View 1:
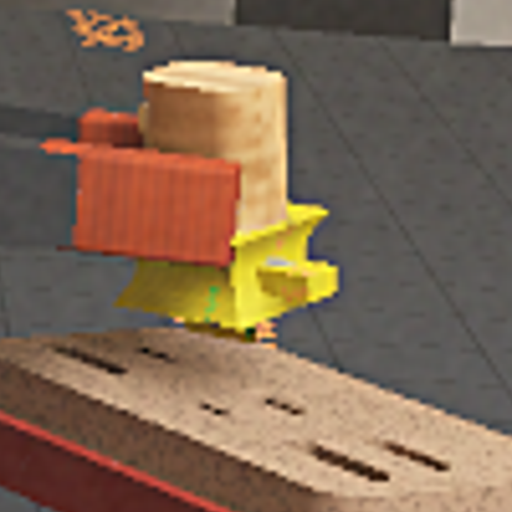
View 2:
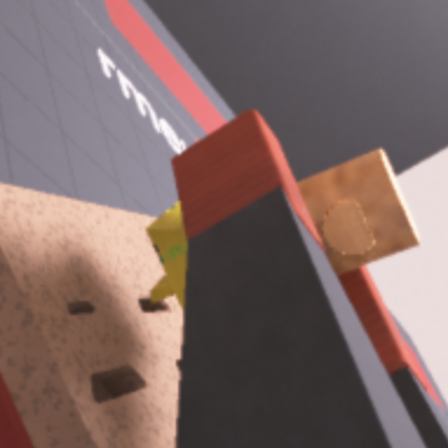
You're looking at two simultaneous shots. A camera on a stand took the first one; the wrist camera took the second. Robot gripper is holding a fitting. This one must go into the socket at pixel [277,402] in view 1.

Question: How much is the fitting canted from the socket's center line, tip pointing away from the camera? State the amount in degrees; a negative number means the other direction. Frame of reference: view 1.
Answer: 5

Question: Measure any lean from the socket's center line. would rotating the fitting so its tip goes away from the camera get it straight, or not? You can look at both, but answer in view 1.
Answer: no

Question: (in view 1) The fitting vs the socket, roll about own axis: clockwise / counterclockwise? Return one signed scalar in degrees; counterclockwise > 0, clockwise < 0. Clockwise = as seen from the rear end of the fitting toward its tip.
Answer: 16

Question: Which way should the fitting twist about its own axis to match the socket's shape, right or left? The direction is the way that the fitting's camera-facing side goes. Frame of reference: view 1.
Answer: Left

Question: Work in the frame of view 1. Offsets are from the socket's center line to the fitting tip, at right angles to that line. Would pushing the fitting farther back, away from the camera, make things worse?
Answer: Yes

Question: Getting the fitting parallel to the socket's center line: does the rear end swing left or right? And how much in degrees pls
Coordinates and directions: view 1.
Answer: Right, 7°
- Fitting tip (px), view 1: (223, 336)
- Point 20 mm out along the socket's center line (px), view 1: (289, 267)
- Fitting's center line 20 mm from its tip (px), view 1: (218, 205)
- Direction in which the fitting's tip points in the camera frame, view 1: [-0.01, 0.96, 0.27]
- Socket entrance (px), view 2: (153, 303)
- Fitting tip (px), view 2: (158, 287)
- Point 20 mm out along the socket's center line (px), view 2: (249, 248)
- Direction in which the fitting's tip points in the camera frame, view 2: [-0.86, 0.37, 0.35]
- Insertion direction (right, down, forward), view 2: [-0.80, 0.50, 0.32]
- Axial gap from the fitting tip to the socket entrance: 7 mm
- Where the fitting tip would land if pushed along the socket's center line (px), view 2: (125, 306)
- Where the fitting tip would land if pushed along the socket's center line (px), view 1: (219, 380)
